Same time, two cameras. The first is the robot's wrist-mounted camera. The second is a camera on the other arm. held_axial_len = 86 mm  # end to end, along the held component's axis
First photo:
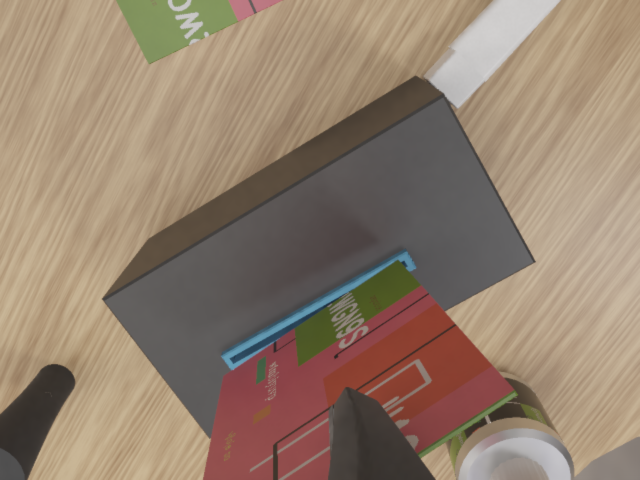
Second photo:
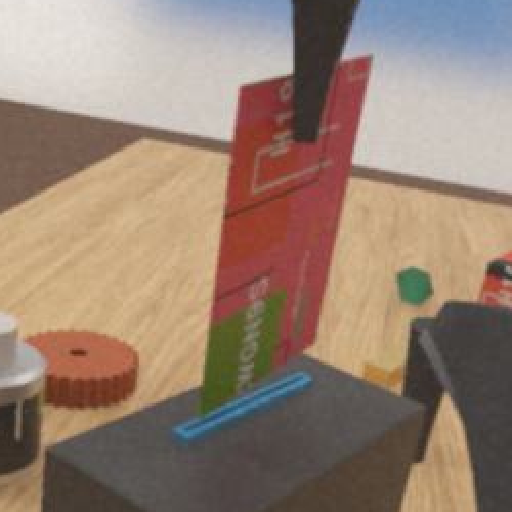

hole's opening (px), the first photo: [316, 313]
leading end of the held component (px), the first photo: [311, 319]
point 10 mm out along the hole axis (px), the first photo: [316, 329]
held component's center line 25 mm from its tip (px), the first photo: [317, 351]
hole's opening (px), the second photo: [249, 401]
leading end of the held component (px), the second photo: [260, 378]
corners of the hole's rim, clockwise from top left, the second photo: [182, 428], [300, 375], [305, 377], [188, 431]
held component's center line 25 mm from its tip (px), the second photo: [273, 300]
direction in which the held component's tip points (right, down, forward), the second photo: [-0.14, 0.84, 0.52]
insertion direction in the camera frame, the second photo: [-0.15, 0.91, 0.38]
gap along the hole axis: 8 mm
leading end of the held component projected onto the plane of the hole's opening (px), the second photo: [256, 404]
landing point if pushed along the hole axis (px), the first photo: [311, 305]
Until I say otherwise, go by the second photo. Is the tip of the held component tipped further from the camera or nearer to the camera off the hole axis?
further
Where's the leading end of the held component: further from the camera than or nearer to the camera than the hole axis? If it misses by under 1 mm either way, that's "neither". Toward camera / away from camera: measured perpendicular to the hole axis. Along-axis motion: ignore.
nearer
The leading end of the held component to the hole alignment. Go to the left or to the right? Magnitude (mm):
2 mm left
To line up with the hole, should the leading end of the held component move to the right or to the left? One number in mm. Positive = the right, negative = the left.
-2
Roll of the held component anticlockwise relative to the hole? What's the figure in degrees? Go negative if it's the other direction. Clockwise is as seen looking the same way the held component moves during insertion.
2.2
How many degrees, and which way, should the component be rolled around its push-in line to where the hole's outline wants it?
2.2° clockwise.
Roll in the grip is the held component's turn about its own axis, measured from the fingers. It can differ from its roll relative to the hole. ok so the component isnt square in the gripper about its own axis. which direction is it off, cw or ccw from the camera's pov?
cw
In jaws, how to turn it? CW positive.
-27.5°
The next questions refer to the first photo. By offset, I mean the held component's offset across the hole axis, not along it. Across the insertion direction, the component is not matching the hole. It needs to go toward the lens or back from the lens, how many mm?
Back from the lens, 2 mm.
